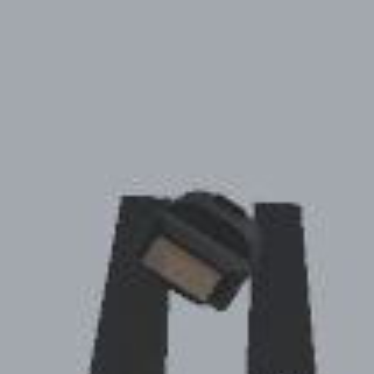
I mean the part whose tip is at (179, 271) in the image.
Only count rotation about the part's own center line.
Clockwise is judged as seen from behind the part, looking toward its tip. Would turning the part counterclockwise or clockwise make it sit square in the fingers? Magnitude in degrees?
clockwise, 29°
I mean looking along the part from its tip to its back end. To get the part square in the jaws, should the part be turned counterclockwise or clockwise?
counterclockwise
